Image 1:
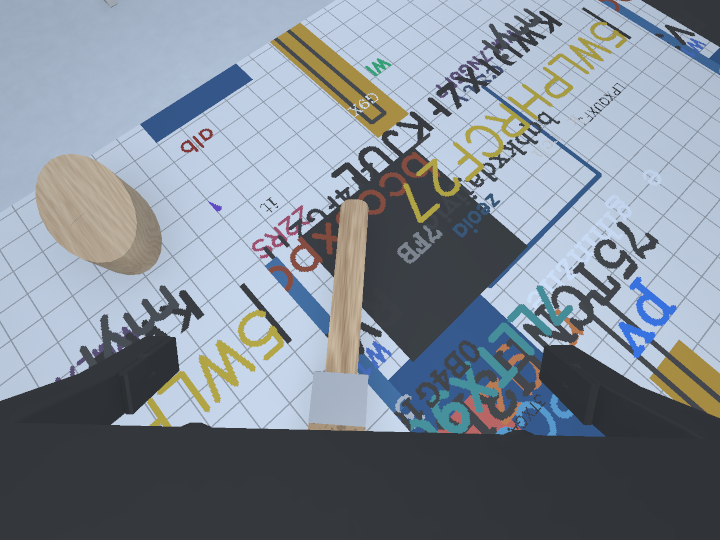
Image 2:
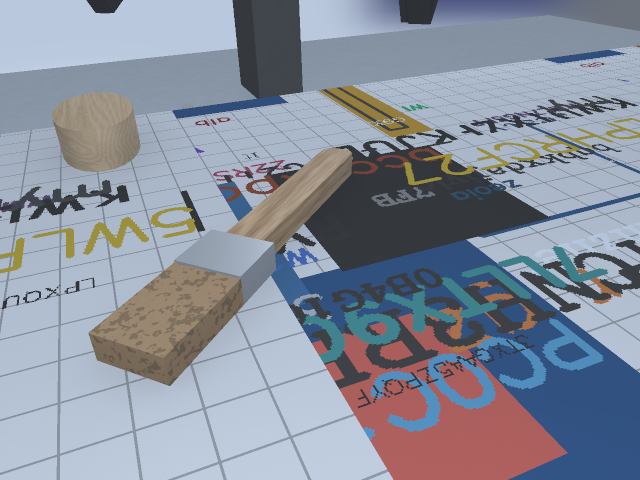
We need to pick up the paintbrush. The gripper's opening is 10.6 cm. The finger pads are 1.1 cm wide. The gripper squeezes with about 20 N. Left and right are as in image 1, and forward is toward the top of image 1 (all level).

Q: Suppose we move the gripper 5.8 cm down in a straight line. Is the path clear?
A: Yes.
